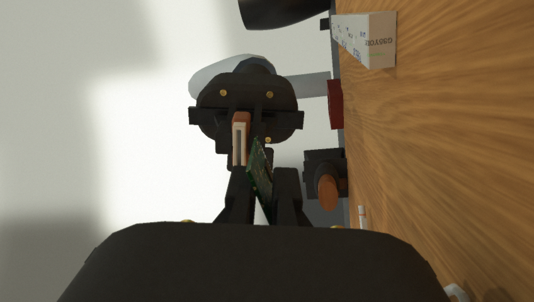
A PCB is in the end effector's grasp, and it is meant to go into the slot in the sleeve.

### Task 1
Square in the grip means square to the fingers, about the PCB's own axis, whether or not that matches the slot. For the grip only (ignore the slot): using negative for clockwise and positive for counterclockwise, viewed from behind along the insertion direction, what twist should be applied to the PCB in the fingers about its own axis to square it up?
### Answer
-24°
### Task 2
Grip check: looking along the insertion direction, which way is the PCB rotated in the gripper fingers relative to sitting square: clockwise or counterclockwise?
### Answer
Counterclockwise
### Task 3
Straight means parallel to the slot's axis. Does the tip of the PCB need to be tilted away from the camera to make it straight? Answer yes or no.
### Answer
no
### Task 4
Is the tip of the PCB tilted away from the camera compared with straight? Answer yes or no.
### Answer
yes
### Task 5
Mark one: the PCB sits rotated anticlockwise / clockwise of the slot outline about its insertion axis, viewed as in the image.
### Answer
anticlockwise
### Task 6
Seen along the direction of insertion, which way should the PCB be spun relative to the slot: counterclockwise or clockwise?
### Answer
It should be spun clockwise.
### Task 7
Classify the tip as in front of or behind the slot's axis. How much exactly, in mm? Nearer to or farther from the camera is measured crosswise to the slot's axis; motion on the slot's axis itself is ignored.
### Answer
in front, 4 mm
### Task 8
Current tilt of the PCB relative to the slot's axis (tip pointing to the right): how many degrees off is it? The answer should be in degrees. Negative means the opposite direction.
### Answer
+1
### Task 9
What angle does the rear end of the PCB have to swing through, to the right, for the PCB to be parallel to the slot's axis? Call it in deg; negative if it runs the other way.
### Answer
+1
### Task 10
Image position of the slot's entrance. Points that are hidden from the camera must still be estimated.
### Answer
(238, 149)
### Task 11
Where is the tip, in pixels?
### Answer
(264, 156)
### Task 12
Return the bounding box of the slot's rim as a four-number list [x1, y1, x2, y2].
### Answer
[236, 130, 241, 167]
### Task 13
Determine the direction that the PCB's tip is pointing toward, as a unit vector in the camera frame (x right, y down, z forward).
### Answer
[0.01, -0.24, 0.97]
